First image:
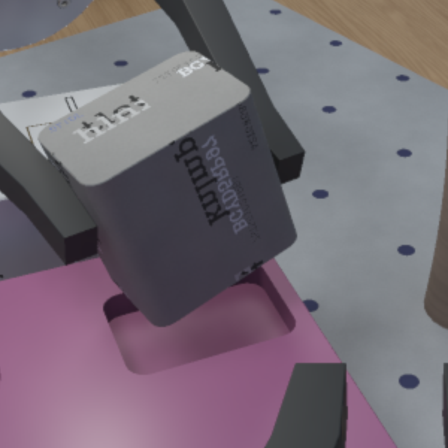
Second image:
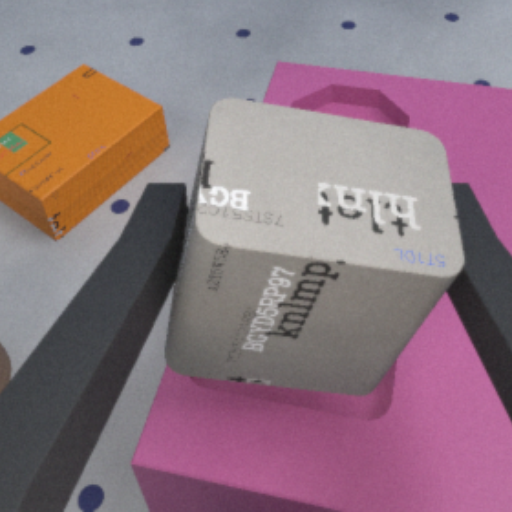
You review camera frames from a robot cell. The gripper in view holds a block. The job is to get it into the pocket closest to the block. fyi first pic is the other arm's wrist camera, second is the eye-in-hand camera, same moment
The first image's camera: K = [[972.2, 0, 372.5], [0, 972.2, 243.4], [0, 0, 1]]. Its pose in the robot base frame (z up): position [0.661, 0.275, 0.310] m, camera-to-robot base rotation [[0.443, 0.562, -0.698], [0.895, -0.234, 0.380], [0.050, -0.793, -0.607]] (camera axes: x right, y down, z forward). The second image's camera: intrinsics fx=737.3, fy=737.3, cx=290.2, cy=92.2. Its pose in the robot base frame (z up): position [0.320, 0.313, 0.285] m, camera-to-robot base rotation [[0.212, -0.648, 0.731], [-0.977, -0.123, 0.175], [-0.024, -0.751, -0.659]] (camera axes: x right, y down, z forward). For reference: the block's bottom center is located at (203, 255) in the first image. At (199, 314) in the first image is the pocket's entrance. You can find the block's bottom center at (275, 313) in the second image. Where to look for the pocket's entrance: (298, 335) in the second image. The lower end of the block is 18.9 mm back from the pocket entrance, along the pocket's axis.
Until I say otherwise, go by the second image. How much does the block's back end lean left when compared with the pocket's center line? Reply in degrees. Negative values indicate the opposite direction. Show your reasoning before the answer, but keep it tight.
Bottom at (275, 313)
50 mm back along its center line: (324, 199)
If it were straight, that would be at (266, 184)
The difference has a component of 56.3 px right
At about 4.66 px/mm, that's 56.3 / 4.66 = 12.1 mm
Its back end leans asin(12.1 / 50) = 14° that way, so its bottom points left
So: -14
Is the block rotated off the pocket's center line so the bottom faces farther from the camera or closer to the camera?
Farther
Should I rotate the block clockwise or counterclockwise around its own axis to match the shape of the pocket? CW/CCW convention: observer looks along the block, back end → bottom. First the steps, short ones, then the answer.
Across its bottom, its midline runs from (171, 299) to (374, 326)
Matched to the pocket, that would run from (176, 281) to (374, 345)
So it's rolled about 12° counterclockwise
So: Clockwise
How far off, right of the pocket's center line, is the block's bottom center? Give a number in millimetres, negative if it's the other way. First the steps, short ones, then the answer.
Bottom at (275, 313), pocket at (298, 335)
Gap along the axis ≈ 18.9 mm
Pushed straight in, it lands at (277, 351)
Its miss has a component of 21.1 px left
Scale that way ≈ 3.58 px/mm
Offset = 21.1 / 3.58 = 5.9 mm
So: -5.9
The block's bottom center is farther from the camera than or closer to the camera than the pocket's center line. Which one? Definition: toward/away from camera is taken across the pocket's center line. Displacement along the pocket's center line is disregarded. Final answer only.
Closer
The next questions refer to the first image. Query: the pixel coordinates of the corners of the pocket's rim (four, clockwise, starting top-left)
(98, 299), (257, 258), (302, 330), (131, 379)
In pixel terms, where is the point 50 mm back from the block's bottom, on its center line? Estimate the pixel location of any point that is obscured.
(151, 131)
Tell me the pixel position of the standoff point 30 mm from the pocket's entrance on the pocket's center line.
(193, 241)
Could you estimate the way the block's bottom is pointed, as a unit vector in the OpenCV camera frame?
[0.18, 0.71, 0.68]
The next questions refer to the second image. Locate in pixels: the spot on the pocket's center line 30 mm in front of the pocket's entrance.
(296, 272)
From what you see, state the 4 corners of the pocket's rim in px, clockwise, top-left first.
(223, 260), (404, 291), (389, 424), (181, 383)
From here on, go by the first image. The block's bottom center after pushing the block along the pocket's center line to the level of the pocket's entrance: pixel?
(206, 299)
